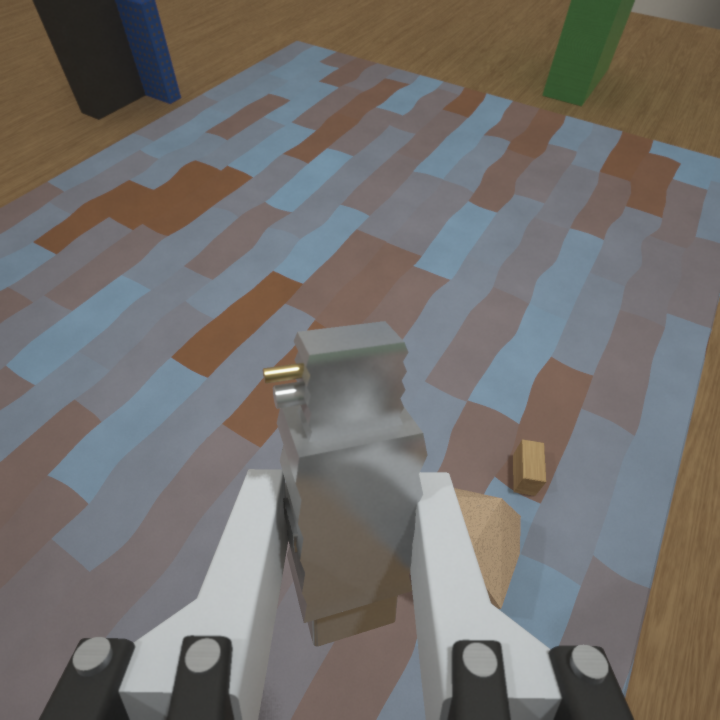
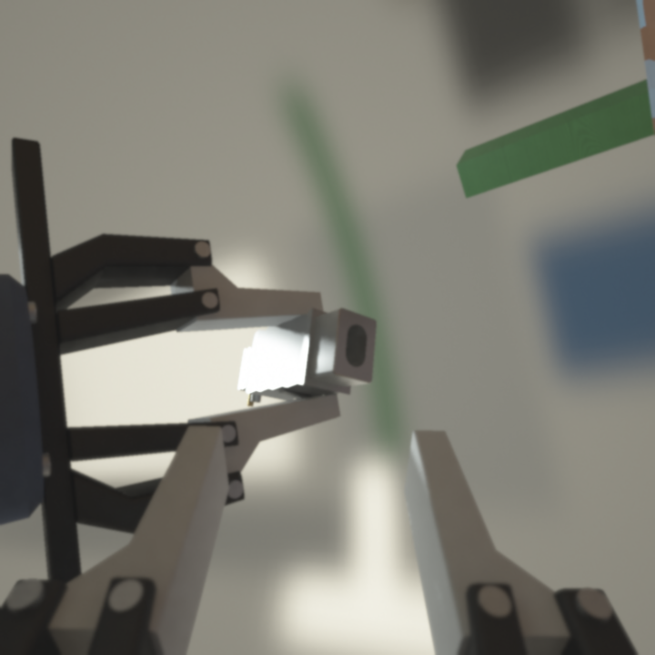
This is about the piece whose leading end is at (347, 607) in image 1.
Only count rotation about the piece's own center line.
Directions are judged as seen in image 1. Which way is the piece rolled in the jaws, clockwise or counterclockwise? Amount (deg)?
18.9° counterclockwise
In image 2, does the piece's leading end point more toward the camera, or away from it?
Toward
